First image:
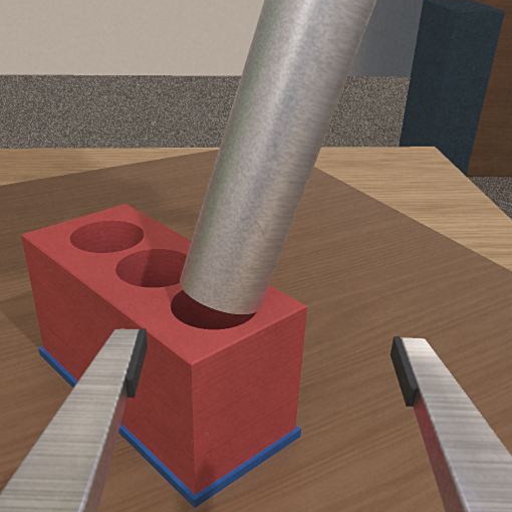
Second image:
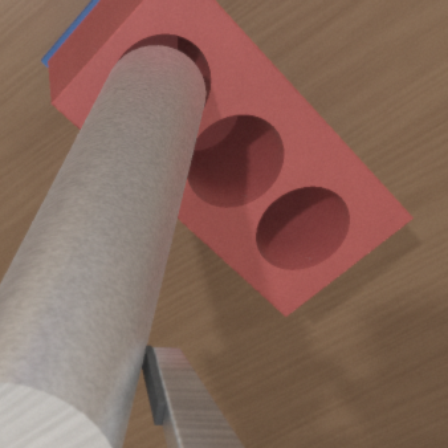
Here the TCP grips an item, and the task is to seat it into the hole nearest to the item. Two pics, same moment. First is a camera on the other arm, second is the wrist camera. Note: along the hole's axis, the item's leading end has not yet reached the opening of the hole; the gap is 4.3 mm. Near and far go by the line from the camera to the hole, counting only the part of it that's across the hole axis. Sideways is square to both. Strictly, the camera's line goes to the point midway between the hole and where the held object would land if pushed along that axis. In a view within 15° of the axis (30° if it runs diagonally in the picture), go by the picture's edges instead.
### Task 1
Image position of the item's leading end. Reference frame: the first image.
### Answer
(221, 291)
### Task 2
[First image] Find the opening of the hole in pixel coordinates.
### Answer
(214, 304)
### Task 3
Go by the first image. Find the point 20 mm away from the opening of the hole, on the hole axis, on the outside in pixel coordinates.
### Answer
(214, 248)
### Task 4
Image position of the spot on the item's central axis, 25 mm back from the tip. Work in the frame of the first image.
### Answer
(245, 218)
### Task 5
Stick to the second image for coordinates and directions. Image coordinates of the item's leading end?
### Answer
(154, 96)
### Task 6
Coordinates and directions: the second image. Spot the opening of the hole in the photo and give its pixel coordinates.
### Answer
(159, 88)
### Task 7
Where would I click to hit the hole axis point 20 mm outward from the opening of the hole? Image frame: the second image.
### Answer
(171, 108)
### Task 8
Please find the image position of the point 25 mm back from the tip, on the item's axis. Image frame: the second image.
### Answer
(138, 137)
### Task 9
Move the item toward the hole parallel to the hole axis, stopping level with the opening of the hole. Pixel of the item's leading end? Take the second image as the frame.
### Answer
(151, 92)
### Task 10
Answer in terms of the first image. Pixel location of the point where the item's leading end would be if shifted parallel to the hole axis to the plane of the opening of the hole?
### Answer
(220, 303)
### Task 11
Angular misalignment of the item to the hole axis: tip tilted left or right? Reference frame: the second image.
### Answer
right
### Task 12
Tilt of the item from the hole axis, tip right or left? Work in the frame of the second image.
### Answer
right
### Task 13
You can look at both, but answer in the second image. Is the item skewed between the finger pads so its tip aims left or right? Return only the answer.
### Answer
right
